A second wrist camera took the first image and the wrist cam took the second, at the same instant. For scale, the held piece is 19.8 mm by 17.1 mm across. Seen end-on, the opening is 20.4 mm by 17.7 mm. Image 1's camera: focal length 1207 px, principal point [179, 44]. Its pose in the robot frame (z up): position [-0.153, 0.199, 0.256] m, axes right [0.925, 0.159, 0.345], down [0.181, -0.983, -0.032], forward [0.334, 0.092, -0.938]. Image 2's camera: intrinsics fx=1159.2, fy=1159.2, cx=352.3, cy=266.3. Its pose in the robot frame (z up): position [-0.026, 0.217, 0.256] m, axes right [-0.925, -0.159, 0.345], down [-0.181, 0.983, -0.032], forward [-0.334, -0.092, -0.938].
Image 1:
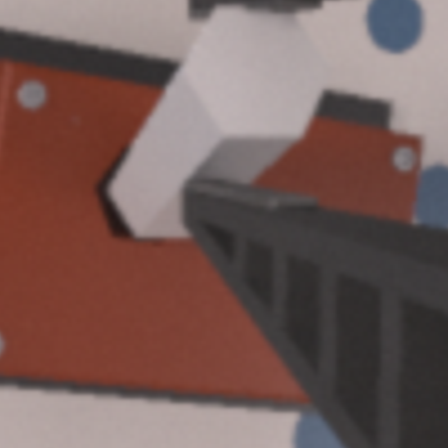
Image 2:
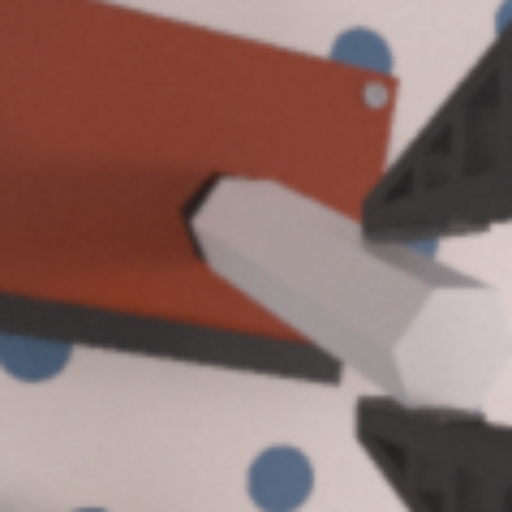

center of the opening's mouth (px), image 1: [144, 194]
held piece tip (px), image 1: [162, 190]
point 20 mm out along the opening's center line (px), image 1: [181, 204]
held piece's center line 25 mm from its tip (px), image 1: [187, 158]
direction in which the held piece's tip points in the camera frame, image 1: [-0.18, 0.32, 0.93]
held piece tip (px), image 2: [241, 224]
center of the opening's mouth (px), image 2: [230, 220]
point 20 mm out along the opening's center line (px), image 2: [258, 212]
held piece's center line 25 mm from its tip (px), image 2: [299, 259]

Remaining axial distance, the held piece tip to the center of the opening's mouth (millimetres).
Can't tell exactly from this far: probably 0 to 13 mm. A closer look would settle it.
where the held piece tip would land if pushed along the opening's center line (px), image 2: [229, 227]
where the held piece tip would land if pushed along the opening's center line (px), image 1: [145, 186]

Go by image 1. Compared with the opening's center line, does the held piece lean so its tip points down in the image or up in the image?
down

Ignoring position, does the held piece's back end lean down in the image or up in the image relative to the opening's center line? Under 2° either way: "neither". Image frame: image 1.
up

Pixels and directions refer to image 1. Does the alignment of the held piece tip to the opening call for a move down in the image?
yes

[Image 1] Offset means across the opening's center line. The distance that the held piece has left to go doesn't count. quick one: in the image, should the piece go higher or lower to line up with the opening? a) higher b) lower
b

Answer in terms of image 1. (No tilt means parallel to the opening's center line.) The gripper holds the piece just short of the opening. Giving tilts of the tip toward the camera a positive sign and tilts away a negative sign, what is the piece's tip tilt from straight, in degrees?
-13°

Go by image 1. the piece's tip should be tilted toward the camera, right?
yes

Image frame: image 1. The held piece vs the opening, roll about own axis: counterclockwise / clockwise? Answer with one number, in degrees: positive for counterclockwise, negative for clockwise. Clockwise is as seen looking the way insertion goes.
8
